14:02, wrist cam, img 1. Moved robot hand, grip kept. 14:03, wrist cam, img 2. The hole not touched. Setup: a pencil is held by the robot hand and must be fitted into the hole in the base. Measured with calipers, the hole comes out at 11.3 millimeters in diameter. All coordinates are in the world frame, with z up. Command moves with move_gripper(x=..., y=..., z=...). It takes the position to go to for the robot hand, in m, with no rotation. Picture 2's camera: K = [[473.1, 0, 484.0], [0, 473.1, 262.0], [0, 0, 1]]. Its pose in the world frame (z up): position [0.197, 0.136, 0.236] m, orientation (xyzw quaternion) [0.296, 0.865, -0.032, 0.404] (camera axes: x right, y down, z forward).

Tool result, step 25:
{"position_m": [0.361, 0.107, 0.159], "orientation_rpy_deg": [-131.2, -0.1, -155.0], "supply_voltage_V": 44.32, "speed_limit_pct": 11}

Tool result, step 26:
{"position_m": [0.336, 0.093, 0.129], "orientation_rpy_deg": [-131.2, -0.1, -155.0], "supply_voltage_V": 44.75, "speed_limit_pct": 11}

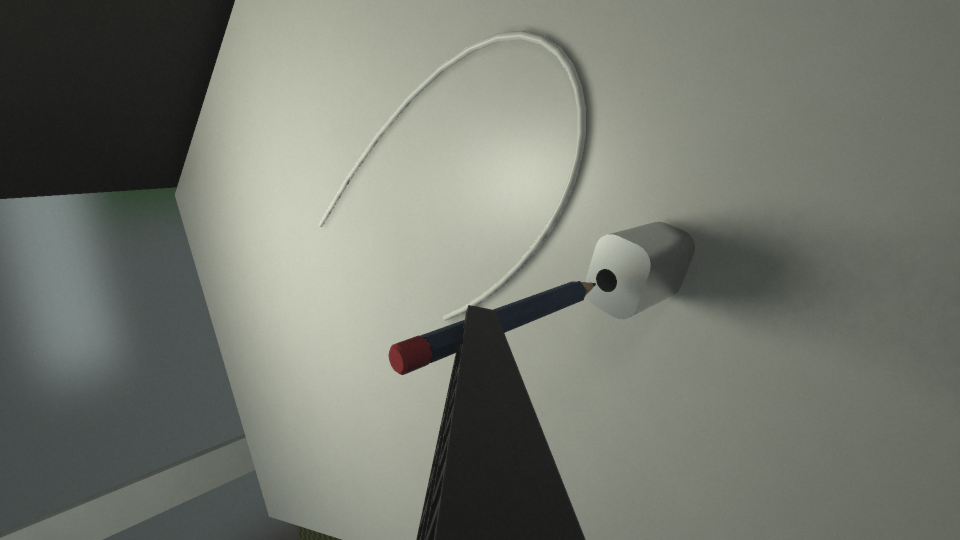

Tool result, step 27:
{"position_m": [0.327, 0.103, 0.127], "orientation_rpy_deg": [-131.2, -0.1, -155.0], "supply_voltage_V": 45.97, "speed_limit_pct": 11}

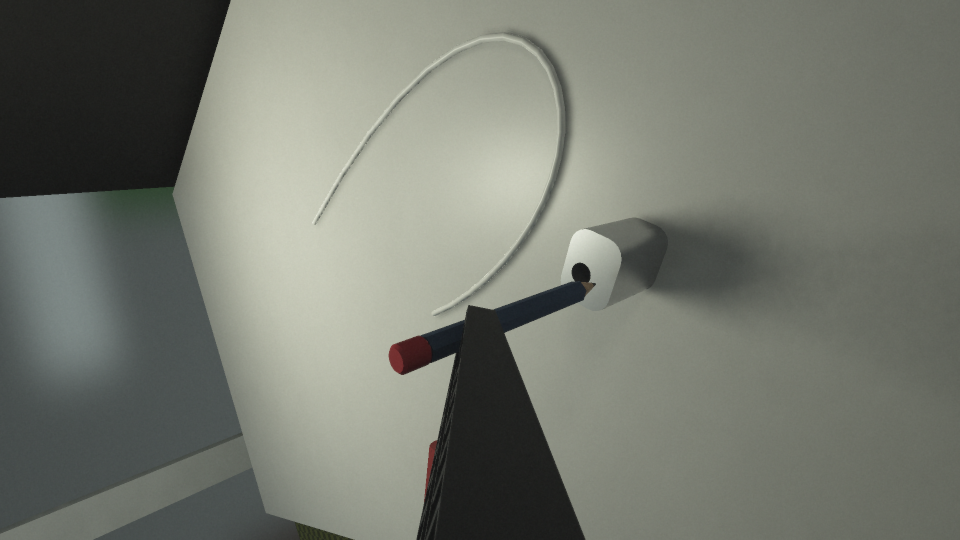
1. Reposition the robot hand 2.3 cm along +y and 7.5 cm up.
move_gripper(x=0.327, y=0.126, z=0.202)

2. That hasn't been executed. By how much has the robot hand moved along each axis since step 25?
[-0.034, -0.004, -0.032]

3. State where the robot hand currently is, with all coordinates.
[0.327, 0.103, 0.127]
